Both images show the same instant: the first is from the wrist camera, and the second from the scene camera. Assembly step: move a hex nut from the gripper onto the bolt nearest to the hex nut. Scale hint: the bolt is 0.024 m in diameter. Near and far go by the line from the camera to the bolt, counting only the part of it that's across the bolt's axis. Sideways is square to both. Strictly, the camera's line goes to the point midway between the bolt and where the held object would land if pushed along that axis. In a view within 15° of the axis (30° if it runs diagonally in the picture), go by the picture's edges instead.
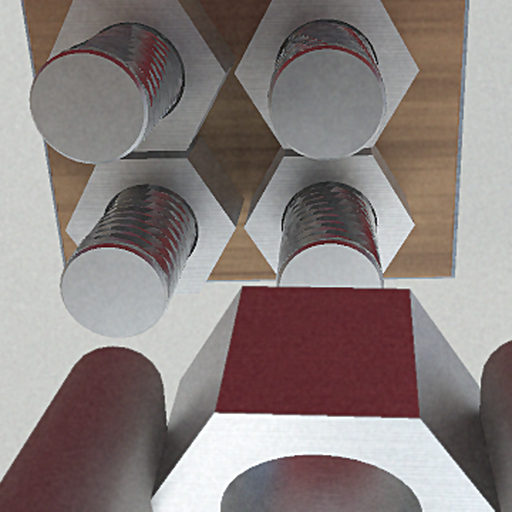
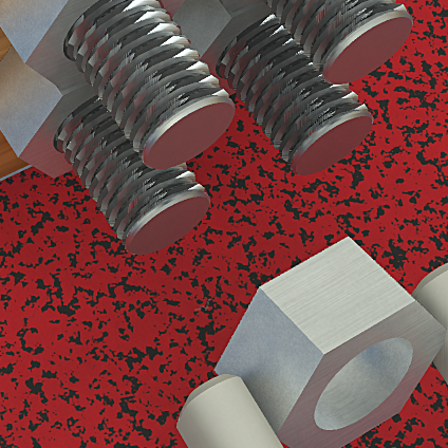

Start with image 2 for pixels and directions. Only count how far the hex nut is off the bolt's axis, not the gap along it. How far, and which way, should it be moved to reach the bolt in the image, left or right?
3.3 mm right

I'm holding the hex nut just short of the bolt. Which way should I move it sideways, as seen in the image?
Right.

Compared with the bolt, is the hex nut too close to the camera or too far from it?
Too far

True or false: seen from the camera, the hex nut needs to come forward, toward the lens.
True

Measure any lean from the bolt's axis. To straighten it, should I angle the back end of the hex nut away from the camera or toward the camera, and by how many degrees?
Away from the camera, 11.5 degrees

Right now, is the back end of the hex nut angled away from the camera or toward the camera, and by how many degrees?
Toward the camera, 11.5 degrees

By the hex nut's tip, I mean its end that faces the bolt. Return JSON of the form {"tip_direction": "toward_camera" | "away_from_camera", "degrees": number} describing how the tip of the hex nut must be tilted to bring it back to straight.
{"tip_direction": "toward_camera", "degrees": 11.5}

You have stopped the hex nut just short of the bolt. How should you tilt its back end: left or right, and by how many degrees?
Left, 8.2°
